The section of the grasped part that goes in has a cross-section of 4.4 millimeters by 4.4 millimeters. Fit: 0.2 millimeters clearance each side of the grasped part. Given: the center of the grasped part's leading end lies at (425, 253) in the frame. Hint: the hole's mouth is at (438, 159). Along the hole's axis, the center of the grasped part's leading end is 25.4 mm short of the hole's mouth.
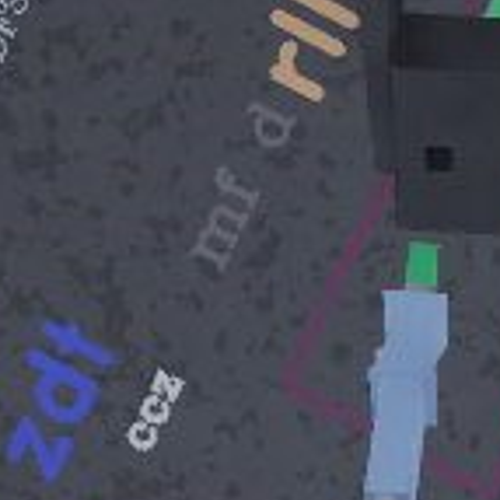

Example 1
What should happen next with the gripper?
It's lined up and straight, so push it straight in.

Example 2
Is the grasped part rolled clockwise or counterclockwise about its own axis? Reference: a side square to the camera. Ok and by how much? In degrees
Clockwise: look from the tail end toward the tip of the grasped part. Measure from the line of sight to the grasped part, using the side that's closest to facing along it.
Unclear from this view: somewhere between 16° clockwise and 21° counterclockwise. I'd look again from closer, or from another side.
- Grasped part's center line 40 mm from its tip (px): (398, 442)
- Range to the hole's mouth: 19.5 cm
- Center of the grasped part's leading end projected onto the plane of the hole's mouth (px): (438, 159)
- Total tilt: 0°
